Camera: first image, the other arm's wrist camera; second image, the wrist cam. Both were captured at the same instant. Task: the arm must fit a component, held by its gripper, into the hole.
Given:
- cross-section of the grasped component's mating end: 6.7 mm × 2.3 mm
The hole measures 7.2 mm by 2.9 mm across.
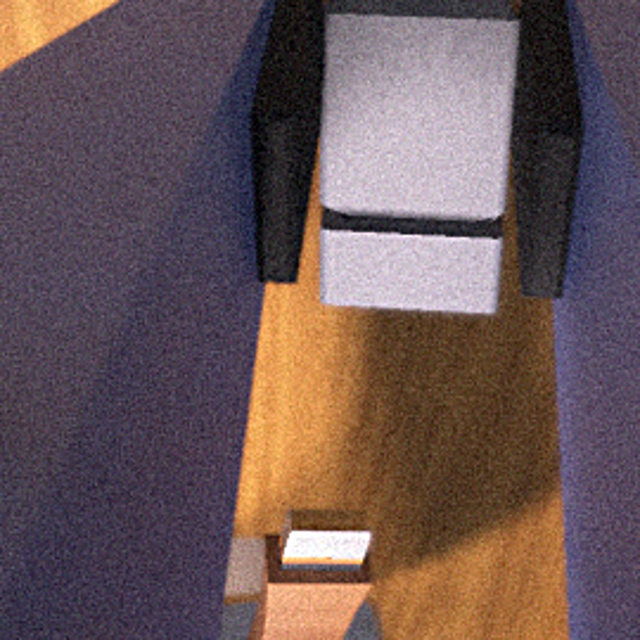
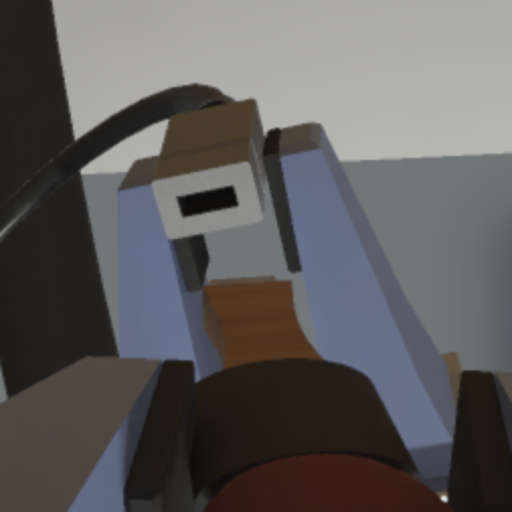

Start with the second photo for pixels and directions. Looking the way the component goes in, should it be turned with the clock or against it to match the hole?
Against it

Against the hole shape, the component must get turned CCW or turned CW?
CCW

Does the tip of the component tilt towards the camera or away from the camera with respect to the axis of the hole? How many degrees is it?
Away, 10 degrees

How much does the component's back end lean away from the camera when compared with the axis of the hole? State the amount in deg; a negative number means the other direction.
-10

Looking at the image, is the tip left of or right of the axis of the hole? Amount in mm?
Right, 5 mm

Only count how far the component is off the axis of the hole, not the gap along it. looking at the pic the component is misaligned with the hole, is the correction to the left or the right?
to the left

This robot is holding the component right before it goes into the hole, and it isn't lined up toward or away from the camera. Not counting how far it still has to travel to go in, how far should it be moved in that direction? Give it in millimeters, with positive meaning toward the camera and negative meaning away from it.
-3 mm

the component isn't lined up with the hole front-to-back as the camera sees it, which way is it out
forward, toward the camera

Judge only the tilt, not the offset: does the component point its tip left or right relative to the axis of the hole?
Left

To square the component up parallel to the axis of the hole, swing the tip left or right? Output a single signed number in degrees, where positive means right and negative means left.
+8

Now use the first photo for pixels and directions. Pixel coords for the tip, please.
x=329, y=520

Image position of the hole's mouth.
x=409, y=275

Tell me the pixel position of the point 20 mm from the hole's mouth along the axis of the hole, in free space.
x=400, y=483

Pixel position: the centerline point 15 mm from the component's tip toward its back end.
x=298, y=626

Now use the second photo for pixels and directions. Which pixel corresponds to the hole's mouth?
x=207, y=201

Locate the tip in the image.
x=242, y=287

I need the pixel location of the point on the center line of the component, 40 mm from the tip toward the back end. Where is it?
x=306, y=483

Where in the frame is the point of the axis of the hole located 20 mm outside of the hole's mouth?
x=194, y=280

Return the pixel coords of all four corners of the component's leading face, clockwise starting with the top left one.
x=209, y=279, x=274, y=274, x=274, y=296, x=210, y=300

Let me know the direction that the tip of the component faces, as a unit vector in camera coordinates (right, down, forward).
[-0.12, -0.46, 0.88]

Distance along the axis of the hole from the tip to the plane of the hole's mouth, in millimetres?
25 mm

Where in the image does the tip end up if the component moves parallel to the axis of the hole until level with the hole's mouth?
x=251, y=187

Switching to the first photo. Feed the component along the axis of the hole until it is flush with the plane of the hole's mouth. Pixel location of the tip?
x=331, y=265
